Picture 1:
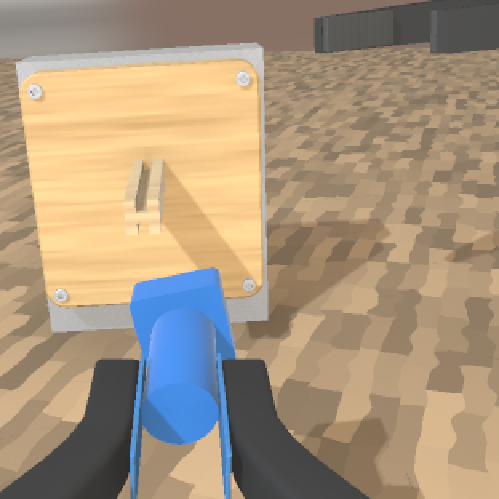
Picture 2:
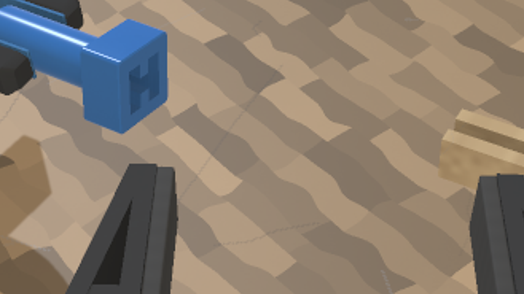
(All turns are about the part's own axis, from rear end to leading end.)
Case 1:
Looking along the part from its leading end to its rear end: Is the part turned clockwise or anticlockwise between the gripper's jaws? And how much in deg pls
clockwise, 13.1 degrees
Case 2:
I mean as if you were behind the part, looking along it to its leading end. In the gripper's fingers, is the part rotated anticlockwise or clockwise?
anticlockwise
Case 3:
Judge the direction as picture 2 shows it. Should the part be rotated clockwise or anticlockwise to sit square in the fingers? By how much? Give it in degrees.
anticlockwise, 13.1 degrees
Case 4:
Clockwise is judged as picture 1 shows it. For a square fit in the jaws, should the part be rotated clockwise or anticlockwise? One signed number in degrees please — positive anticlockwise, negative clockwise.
-13.1
